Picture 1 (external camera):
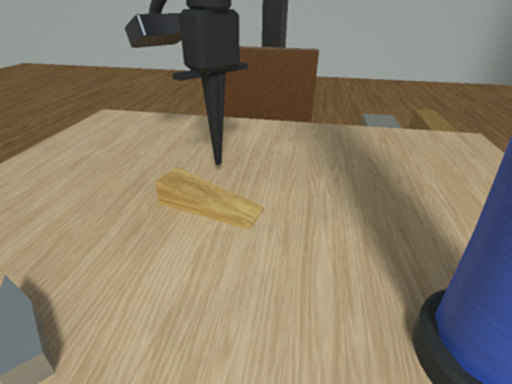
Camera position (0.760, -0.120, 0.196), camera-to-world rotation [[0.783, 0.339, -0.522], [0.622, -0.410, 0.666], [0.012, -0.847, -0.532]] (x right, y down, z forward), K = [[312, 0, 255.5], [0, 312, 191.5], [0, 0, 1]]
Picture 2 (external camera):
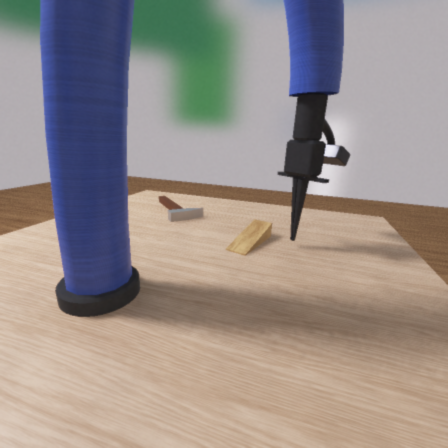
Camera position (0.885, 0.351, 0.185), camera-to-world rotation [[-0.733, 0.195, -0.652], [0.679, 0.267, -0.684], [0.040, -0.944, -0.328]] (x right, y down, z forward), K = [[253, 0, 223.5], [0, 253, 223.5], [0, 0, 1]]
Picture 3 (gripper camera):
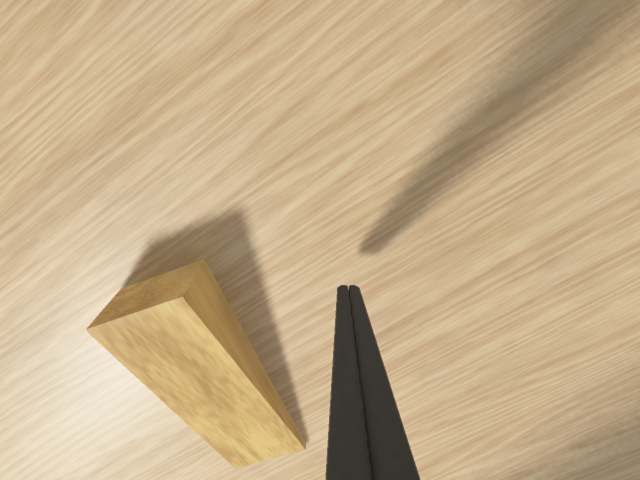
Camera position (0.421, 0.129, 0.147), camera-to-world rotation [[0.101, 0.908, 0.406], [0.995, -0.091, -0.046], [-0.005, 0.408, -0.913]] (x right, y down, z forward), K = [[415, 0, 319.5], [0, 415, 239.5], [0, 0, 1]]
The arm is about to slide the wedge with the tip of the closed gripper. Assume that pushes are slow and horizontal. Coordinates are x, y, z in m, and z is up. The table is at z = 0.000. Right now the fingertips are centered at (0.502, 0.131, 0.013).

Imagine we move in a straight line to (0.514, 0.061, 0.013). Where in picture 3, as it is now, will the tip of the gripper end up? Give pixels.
(174, 330)

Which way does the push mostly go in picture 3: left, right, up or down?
left

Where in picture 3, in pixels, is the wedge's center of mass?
(201, 364)

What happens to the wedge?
It slides, and turns counterclockwise by about 20° (seen from above).

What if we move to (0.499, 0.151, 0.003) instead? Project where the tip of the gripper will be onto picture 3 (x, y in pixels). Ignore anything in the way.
(398, 265)

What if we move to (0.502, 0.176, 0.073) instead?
(556, 405)
